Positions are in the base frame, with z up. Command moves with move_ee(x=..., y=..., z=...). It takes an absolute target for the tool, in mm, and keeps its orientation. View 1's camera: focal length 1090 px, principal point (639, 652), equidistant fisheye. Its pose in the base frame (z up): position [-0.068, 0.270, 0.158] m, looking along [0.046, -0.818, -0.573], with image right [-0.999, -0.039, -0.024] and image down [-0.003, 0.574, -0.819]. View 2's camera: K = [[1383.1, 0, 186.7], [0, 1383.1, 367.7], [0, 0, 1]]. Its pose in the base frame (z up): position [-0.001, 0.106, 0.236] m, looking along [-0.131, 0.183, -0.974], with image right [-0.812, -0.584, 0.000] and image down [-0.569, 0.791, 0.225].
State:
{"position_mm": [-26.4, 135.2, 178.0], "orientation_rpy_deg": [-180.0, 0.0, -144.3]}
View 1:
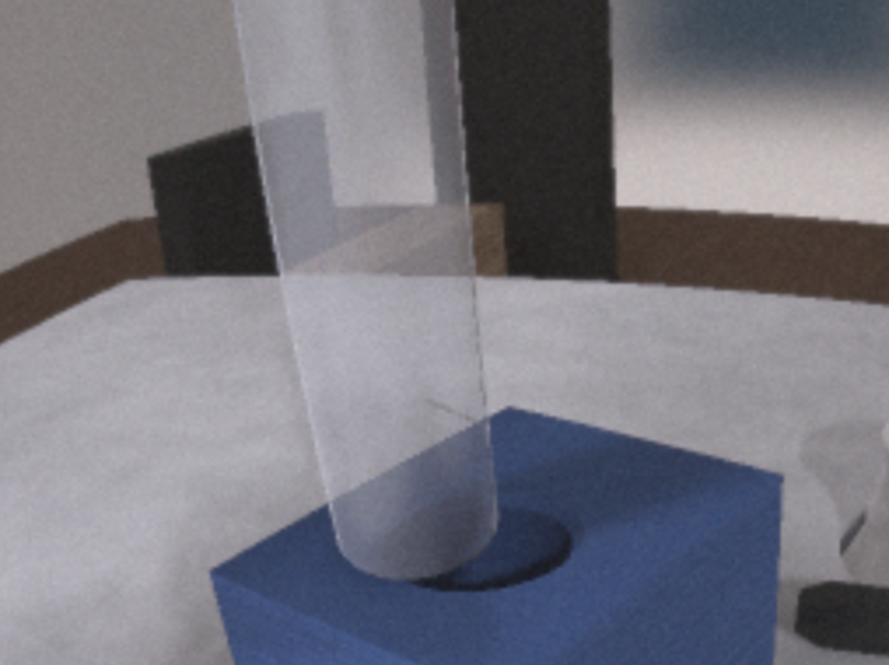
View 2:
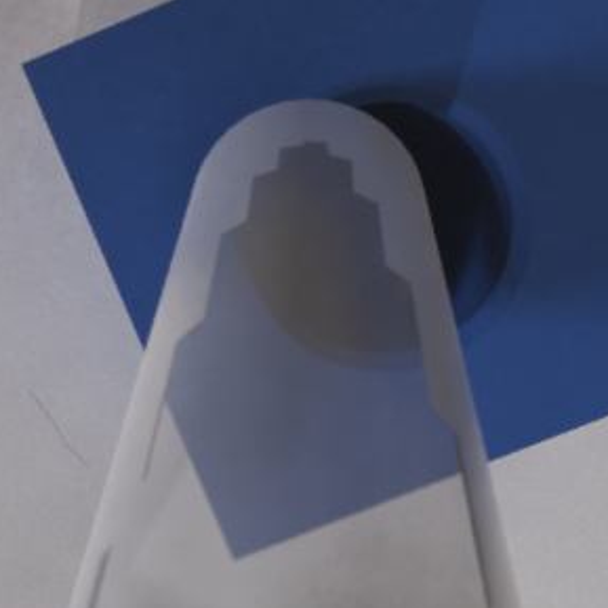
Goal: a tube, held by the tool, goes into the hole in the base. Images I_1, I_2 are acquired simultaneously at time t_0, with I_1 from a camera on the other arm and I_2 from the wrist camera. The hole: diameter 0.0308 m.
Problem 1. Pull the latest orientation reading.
[-180.0, 0.0, -144.3]
